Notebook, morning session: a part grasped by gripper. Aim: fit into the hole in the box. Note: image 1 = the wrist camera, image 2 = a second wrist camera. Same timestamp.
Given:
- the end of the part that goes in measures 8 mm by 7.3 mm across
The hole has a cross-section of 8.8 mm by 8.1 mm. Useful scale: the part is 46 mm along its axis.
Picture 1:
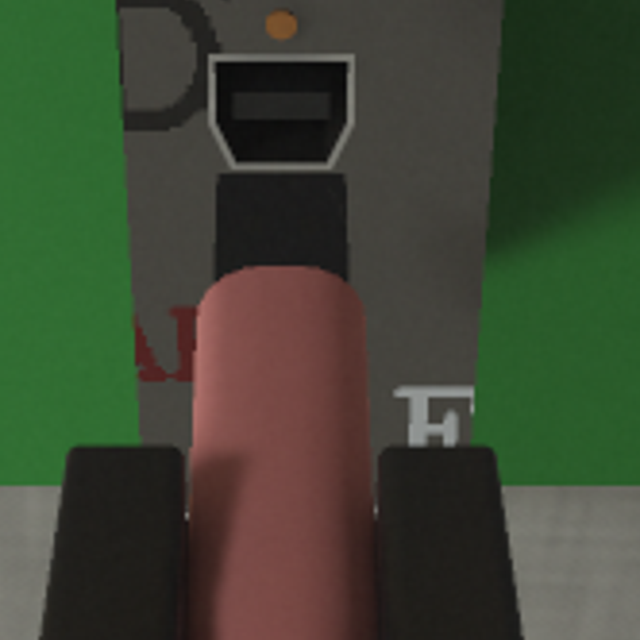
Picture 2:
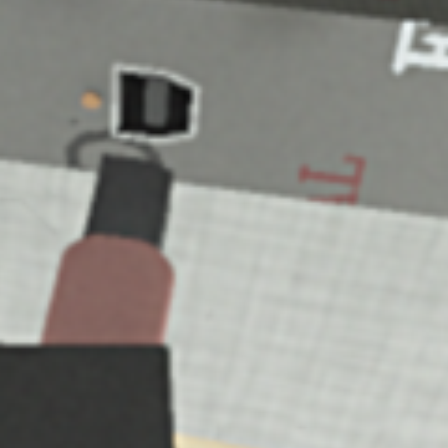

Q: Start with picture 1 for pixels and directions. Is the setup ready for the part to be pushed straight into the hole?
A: Yes. It's lined up and straight, so push it straight in.
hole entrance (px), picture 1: (281, 113)
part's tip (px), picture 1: (281, 218)
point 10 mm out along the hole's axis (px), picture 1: (281, 200)
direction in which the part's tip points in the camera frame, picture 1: [0.00, -0.71, 0.70]
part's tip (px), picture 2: (137, 185)
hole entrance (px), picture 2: (154, 106)
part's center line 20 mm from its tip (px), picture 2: (104, 334)
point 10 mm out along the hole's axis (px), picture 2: (140, 172)
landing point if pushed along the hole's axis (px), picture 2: (155, 106)
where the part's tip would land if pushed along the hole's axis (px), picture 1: (281, 113)
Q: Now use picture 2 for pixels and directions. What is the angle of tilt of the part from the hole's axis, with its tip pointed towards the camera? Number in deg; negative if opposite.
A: 0
